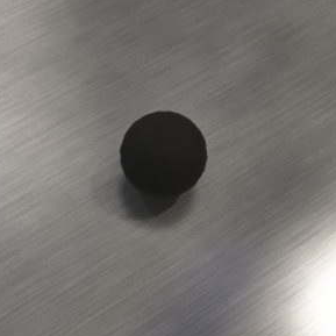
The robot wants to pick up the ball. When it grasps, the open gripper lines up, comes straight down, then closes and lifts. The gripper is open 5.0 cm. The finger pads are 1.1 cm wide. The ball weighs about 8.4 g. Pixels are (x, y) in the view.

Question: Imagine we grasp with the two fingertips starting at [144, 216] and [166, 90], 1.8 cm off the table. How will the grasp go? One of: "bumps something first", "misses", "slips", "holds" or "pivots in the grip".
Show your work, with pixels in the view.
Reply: Way in: clear.
The fingers overlap it by 1.2 cm from their tips.
Width at the pads: 2.8 cm
Once gripped, the pads press on it about 10° from head-on.
Weight: about 8.4 g
Center of mass: [163, 154], 0.3 cm horizontally from the middle of where it's gripped
The pads can hold that.
Answer: holds
